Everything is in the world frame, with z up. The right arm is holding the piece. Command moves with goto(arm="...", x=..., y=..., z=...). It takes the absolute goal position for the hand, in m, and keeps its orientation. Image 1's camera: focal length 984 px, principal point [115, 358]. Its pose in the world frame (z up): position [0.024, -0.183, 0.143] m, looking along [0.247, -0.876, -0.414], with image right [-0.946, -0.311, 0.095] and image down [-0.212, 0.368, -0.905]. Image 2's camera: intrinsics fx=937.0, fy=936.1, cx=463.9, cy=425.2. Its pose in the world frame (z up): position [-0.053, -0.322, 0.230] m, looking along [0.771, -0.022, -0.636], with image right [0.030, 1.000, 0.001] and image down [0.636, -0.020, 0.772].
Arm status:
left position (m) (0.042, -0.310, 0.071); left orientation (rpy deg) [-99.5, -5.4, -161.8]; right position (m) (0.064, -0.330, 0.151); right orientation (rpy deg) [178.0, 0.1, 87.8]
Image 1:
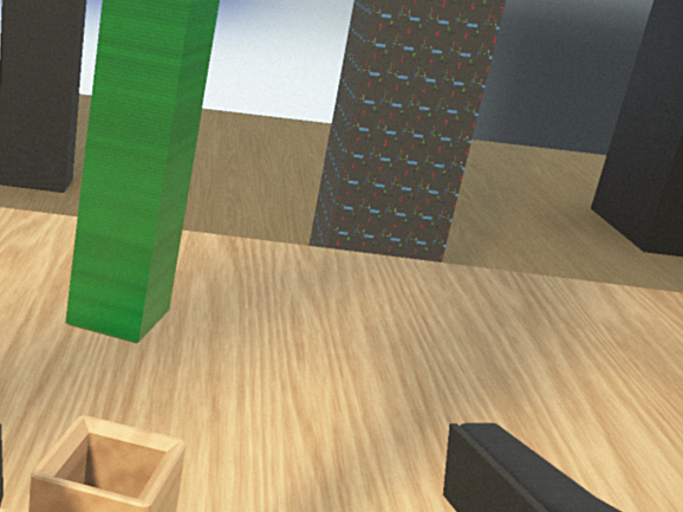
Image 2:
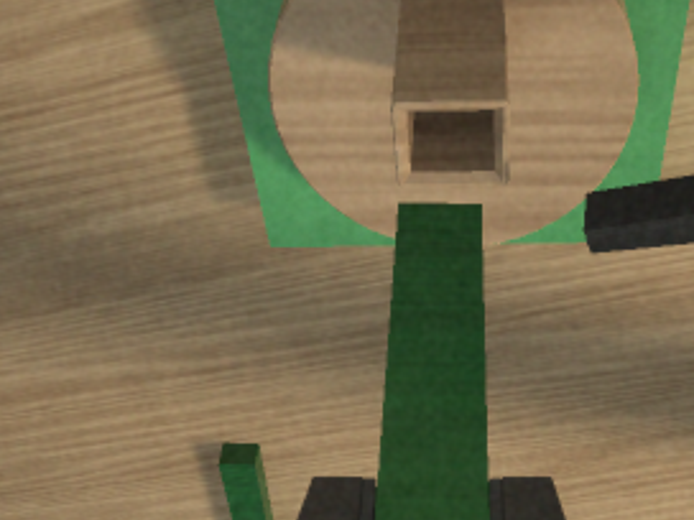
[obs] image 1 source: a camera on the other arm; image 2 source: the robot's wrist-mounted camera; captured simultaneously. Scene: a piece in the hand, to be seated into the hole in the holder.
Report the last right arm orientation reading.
[178.0, 0.1, 87.8]
